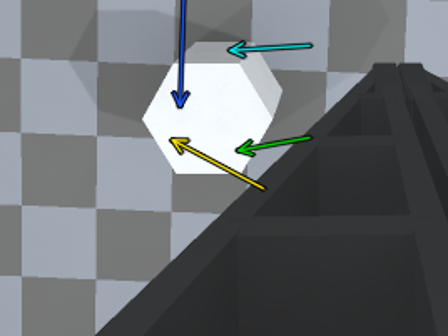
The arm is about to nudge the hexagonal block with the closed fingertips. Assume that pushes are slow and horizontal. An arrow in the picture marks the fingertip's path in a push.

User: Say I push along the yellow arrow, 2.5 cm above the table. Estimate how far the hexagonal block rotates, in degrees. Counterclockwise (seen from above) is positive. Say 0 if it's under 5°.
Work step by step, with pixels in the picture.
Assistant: The push goes from [263, 188] to [172, 140].
In the picture, it goes mostly left.
The center of mass is at [217, 103]. Projected to the push's height, it's at [214, 108].
The push's line passes below the center of mass.
Pushing left, below the center of mass, turns it clockwise.
Answer: -45
